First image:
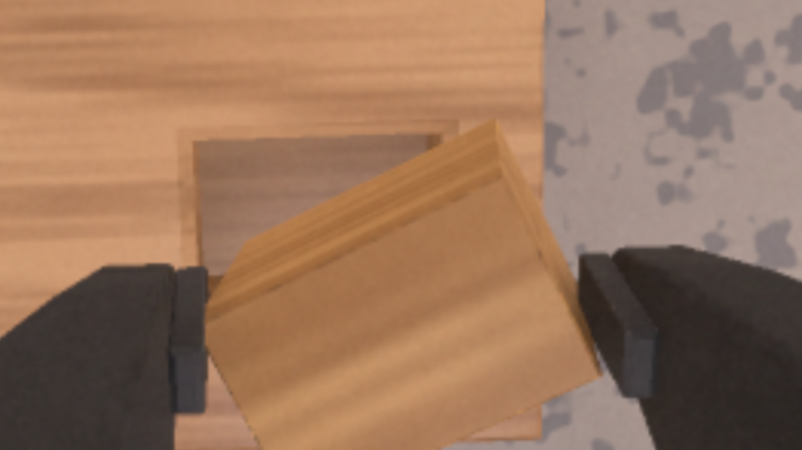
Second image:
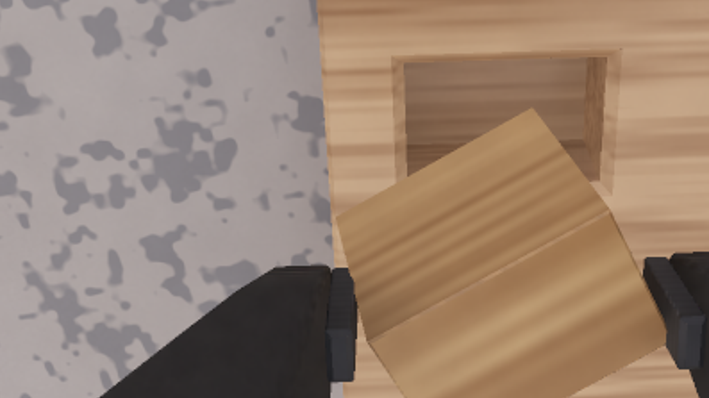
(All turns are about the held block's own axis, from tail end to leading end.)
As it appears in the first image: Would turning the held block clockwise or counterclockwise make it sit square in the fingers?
Clockwise
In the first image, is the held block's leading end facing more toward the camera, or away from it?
Away
